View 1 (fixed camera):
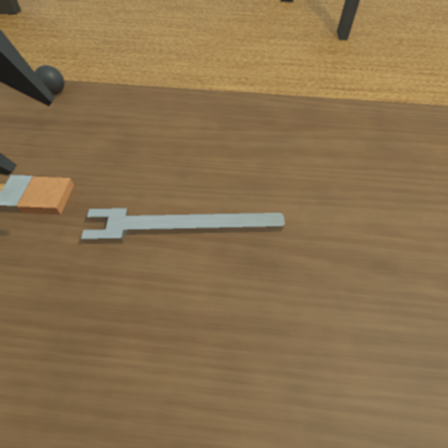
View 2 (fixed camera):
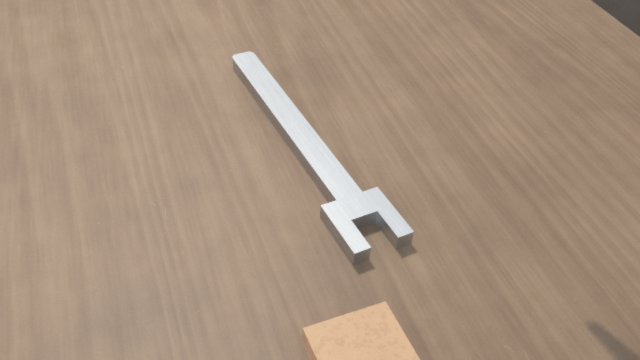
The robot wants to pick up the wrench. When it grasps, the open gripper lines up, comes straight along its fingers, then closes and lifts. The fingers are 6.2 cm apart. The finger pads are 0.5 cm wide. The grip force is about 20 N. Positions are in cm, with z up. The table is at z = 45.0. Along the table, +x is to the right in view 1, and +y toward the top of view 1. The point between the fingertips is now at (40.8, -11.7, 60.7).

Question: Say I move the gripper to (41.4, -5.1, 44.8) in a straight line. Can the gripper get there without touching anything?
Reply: No.
